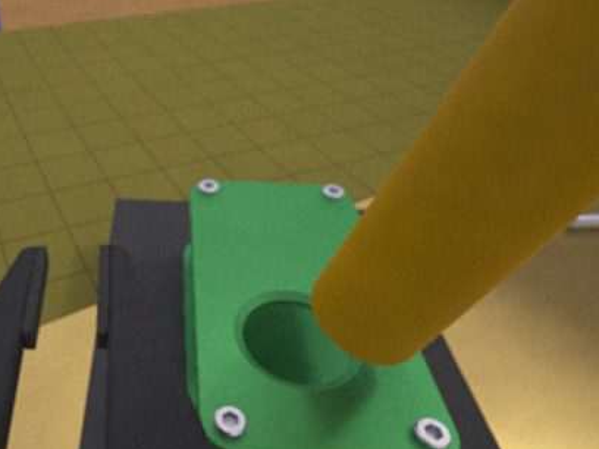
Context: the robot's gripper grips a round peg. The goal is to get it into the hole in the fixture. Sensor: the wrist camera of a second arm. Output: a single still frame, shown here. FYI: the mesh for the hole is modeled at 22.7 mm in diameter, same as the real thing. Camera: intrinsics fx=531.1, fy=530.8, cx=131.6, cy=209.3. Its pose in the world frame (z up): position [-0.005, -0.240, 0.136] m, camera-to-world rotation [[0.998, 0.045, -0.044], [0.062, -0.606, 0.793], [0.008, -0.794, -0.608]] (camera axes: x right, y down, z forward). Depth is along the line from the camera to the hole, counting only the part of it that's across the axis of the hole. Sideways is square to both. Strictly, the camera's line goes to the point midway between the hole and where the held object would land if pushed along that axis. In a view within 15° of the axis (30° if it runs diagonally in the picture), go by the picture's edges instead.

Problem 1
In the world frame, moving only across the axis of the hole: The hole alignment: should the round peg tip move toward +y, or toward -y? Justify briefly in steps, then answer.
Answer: Move to the right ≈ -10.7 mm, along [0.90, -0.44, 0.00]
Move further from the camera ≈ -1.5 mm, along [0.44, 0.90, 0.00]
y: -10.7 × -0.44 + -1.5 × 0.9 = 3.4 mm
Answer: +y
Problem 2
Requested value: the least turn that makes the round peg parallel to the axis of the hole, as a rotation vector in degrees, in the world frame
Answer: [-11, -8, 0]
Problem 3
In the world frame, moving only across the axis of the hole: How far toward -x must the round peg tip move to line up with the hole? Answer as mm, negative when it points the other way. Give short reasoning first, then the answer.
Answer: Move to the right ≈ -10.7 mm, along [0.90, -0.44, 0.00]
Move further from the camera ≈ -1.5 mm, along [0.44, 0.90, 0.00]
x: -10.7 × 0.9 + -1.5 × 0.44 = -10.3 mm
Answer: 10.3
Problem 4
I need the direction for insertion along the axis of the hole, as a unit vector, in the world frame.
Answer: [0.00, 0.00, -1.00]
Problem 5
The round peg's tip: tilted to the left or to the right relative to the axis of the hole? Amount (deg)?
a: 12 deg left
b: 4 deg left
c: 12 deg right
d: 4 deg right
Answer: a
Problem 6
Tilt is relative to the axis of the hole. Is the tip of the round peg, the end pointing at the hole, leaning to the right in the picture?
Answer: No
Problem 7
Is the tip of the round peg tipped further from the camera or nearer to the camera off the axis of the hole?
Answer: Further
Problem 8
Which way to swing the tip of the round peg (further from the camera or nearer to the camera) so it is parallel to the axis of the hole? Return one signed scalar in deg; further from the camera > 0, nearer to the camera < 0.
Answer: -7
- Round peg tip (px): (365, 312)
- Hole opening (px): (296, 335)
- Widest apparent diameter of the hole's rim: 114 px
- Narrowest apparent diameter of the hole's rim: 79 px
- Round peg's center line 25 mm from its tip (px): (438, 232)
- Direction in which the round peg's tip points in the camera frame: [-0.13, 0.65, 0.75]
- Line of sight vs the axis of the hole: 42 deg
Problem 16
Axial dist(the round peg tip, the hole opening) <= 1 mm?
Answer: No
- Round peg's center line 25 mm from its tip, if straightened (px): (407, 209)
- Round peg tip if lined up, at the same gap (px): (308, 297)
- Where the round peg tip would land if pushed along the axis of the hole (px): (350, 351)
